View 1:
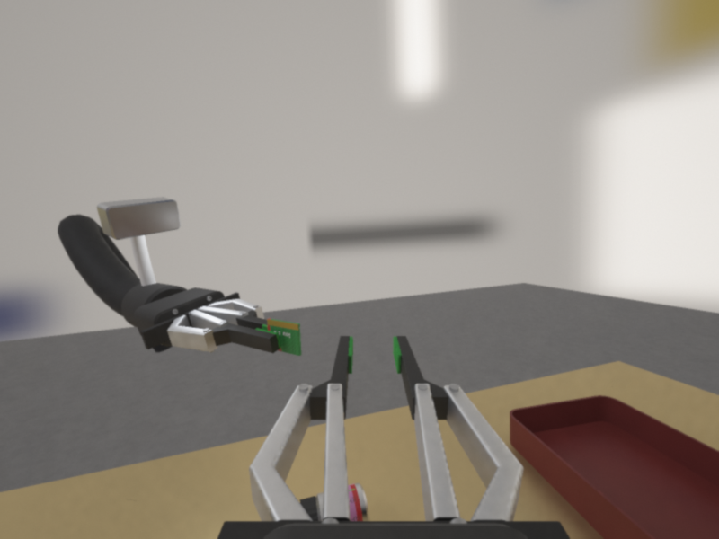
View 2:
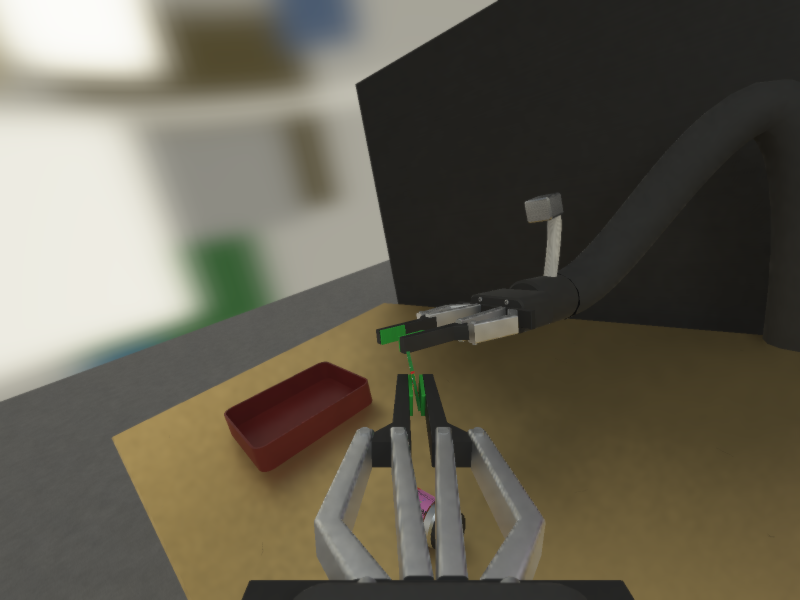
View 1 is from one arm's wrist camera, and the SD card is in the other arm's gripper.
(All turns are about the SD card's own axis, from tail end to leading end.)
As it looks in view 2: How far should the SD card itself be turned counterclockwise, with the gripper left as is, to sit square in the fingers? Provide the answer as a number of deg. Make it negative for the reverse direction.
-11
